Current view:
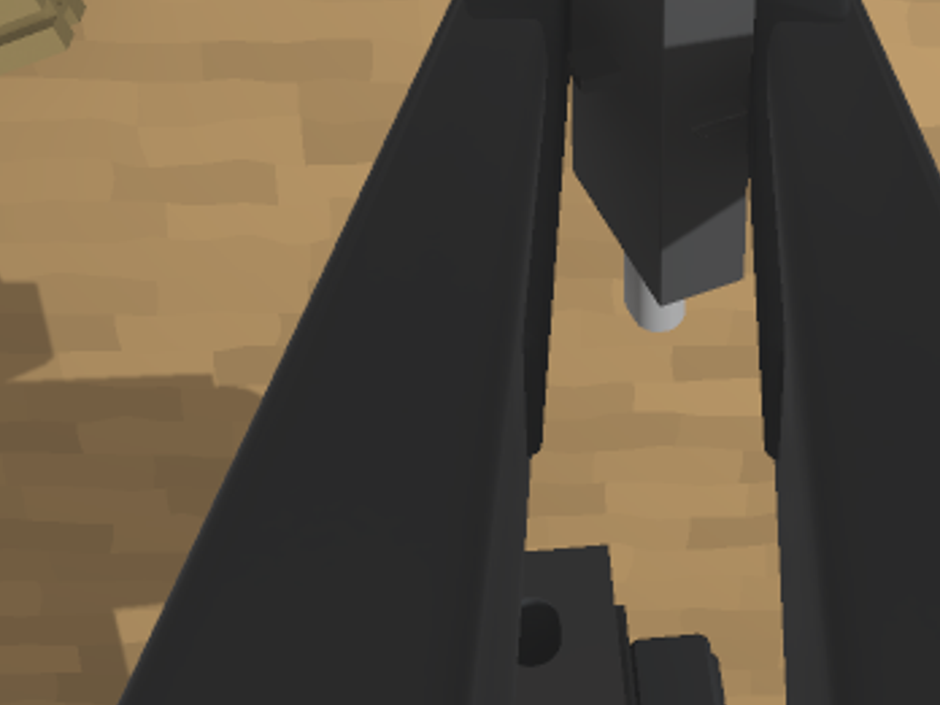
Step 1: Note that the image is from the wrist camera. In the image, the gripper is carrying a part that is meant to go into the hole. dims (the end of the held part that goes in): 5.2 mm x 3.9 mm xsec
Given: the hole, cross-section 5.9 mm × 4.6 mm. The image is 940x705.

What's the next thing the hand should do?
Roll the part 19° clockwise, as seen from its back end. Move the part 10 mm left and 5 mm to the near side. Then slide it straight in.

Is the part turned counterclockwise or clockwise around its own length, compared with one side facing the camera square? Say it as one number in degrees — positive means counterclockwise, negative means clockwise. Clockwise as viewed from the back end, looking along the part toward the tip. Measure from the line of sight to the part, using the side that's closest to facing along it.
26

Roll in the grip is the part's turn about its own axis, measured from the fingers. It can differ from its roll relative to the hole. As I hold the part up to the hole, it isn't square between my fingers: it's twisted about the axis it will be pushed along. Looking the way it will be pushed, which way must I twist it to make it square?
Clockwise

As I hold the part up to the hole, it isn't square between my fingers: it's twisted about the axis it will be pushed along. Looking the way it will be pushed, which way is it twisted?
Counterclockwise

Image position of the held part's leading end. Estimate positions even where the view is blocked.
(654, 307)

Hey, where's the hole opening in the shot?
(530, 631)

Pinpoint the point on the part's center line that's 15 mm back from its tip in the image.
(655, 147)

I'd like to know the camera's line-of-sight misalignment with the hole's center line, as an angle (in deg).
37

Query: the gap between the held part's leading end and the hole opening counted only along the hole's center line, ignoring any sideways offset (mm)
29

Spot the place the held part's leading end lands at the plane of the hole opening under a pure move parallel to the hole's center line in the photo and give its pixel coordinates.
(651, 570)

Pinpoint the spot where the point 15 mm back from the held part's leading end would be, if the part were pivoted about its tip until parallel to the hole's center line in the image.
(655, 147)
